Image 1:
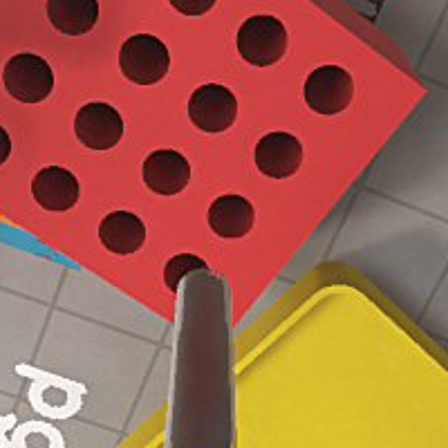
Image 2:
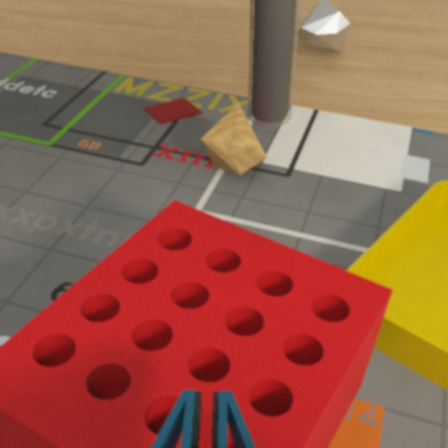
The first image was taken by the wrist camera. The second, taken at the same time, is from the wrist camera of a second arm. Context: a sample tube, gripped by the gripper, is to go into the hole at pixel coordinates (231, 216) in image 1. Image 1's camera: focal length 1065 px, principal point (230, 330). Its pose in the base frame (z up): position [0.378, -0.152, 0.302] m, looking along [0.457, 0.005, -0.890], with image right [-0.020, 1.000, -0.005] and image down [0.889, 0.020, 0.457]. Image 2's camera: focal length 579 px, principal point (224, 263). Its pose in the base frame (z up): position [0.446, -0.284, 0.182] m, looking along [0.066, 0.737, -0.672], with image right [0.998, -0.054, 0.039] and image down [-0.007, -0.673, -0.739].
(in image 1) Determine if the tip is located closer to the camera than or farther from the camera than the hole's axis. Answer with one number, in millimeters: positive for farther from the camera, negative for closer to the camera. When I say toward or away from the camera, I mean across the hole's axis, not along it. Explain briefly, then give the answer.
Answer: Image 1: tip at (204, 291), hole at (231, 216)
Image 2: tip at (269, 118), hole at (274, 283)
Let g be the gap along the axis, d the offset away from image 1's camera, and s the offset to the right in image 1
s ≈ -5.3 mm
In image 1 it looks 14.6 mm out along the axis: 0.36 g + 0.93 d + 0.03 s = 14.6
In image 2 it looks 39.8 mm out along the axis: 0.72 g + 0.13 d + 0.68 s = 39.8
Solving: g = 61.7 mm, d = -8.0 mm
=> -8.0
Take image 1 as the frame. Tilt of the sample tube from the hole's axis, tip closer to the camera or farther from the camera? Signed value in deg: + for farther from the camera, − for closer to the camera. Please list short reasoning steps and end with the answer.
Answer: If it were straight, the sample tube would be seen about 25° from end-on
It's seen about 23° from end-on
Its rear end leans 25 - 23 = 2° closer to the camera, so its tip points farther from the camera
=> 2
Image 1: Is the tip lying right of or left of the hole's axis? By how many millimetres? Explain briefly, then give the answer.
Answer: Tip at (204, 291), hole at (231, 216)
Gap along the axis ≈ 61.4 mm
Pushed straight in, it lands at (210, 185)
Its miss has a component of 21.4 px left
Scale that way ≈ 4.03 px/mm
Offset = 21.4 / 4.03 = 5.3 mm
=> left, 5.3 mm
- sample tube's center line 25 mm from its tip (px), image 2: (274, 12)
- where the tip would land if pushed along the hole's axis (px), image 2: (251, 294)
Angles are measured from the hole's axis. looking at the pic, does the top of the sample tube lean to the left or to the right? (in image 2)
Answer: left
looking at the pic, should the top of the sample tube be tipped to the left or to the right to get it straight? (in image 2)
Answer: right
